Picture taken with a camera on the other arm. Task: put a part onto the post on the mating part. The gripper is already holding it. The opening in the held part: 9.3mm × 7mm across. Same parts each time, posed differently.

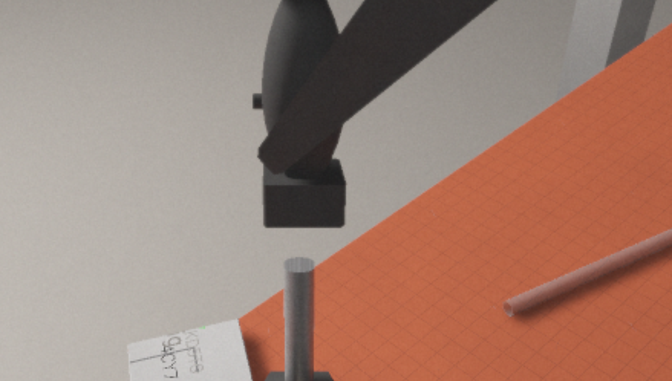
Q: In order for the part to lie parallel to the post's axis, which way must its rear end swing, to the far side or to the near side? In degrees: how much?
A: Far side, 3°
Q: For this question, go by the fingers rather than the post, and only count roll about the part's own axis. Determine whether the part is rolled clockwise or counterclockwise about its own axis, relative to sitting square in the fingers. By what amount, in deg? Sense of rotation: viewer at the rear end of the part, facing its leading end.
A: Counterclockwise, 17°
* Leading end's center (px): (302, 212)
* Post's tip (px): (299, 264)
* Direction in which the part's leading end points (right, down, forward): [0.00, 0.88, 0.47]

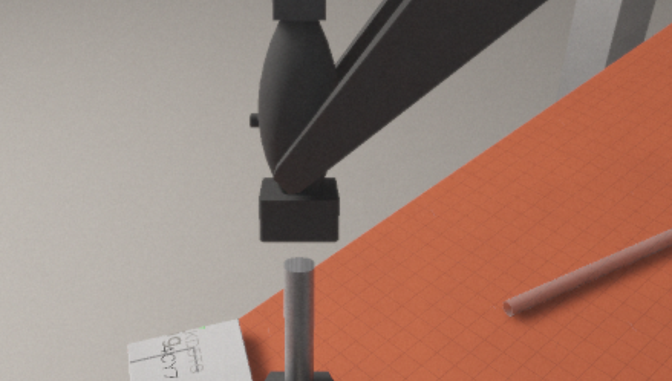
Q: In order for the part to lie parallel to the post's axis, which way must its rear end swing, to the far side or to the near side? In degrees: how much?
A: 0°
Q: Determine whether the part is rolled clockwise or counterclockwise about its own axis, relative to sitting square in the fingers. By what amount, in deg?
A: 0°
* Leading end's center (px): (299, 228)
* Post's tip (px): (299, 264)
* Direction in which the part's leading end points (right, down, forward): [0.00, 0.90, 0.43]

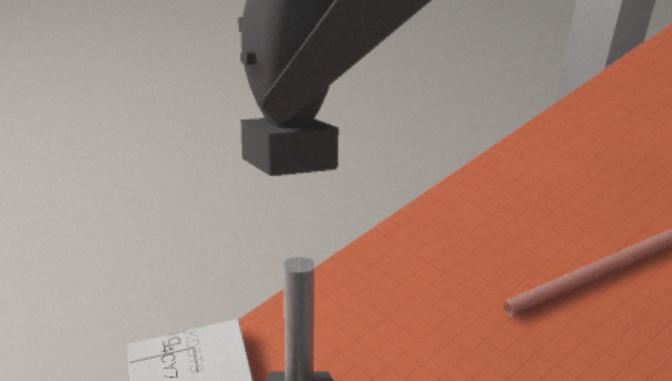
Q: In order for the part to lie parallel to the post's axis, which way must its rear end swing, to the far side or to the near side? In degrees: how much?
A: 0°
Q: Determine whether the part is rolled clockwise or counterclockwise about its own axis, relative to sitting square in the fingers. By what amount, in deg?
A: Counterclockwise, 24°
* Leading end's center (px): (288, 164)
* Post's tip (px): (299, 264)
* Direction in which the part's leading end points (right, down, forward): [0.00, 0.90, 0.43]

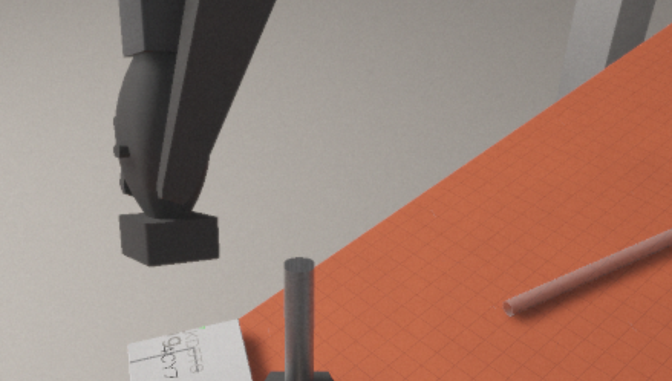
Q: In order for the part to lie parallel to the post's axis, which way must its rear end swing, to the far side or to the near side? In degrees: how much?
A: Near side, 10°
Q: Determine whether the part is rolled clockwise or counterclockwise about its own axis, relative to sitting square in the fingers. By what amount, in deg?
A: Counterclockwise, 3°
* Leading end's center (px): (169, 256)
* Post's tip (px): (299, 264)
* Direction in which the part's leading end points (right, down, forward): [0.02, 0.96, 0.27]

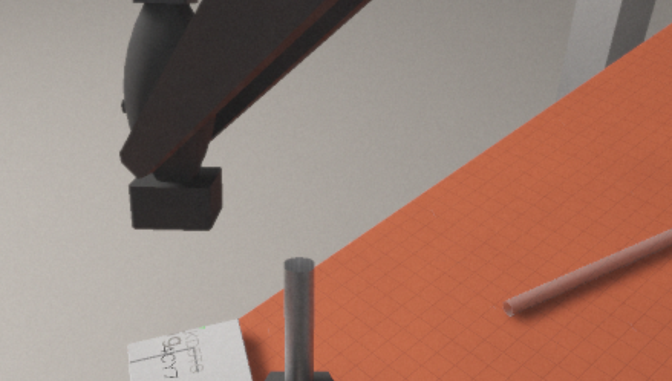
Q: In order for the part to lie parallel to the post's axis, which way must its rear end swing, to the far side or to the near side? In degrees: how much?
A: 0°
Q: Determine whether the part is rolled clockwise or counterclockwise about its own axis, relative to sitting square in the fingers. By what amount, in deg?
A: Counterclockwise, 14°
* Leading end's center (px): (179, 217)
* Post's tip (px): (299, 264)
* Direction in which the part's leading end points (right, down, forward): [-0.02, 0.91, 0.42]

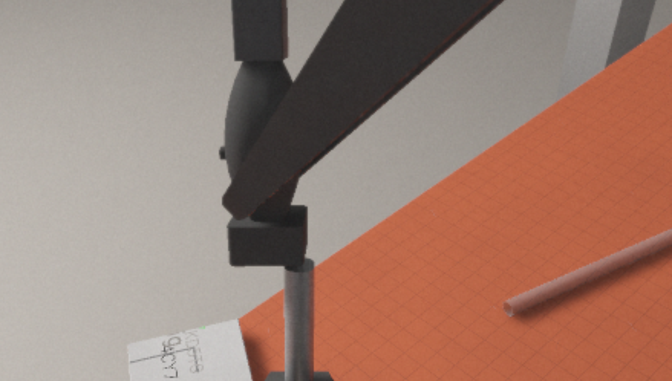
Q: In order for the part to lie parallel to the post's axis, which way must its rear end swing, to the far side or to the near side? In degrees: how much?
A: Near side, 3°
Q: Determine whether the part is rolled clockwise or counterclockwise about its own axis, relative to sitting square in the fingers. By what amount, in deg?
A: Counterclockwise, 14°
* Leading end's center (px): (270, 253)
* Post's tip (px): (299, 264)
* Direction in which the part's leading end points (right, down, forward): [0.02, 0.92, 0.39]

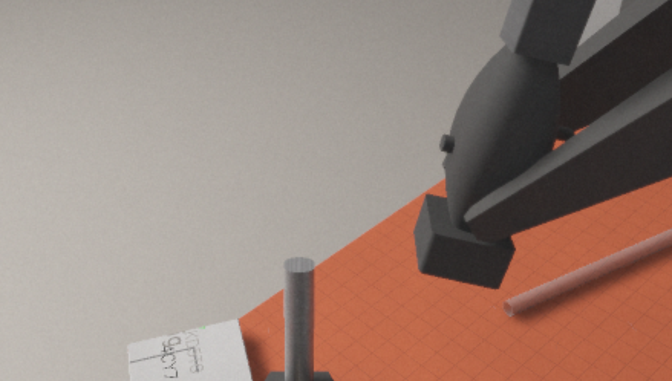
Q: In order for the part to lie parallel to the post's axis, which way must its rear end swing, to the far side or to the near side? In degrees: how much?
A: Far side, 7°
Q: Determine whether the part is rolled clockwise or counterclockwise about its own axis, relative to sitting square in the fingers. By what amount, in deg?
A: Clockwise, 4°
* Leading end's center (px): (453, 259)
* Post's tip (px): (299, 264)
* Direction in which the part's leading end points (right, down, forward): [-0.20, 0.81, 0.55]

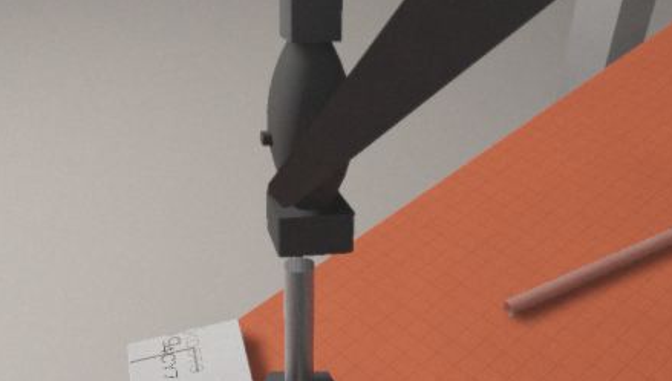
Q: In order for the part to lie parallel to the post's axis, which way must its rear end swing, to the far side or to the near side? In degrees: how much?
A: Far side, 2°
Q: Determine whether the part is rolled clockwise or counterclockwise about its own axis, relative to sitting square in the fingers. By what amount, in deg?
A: Counterclockwise, 25°
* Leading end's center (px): (308, 240)
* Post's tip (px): (299, 264)
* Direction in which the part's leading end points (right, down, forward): [0.00, 0.89, 0.46]
